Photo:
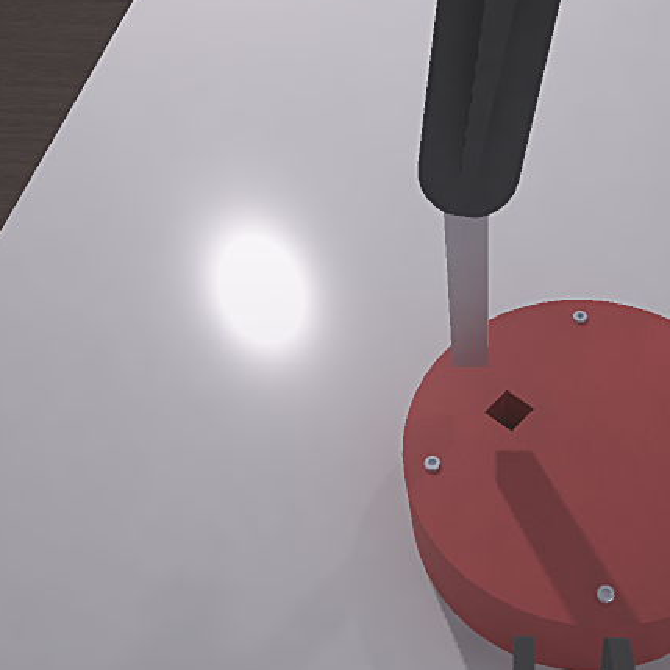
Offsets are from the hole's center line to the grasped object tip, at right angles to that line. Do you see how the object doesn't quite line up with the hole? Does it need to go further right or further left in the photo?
It needs to go further right.
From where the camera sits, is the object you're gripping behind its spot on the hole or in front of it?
Behind
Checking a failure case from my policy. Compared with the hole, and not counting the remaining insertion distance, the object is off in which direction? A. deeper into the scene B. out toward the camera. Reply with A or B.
A
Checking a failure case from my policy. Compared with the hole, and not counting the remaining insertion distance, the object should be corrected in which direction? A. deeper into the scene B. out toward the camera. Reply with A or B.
B
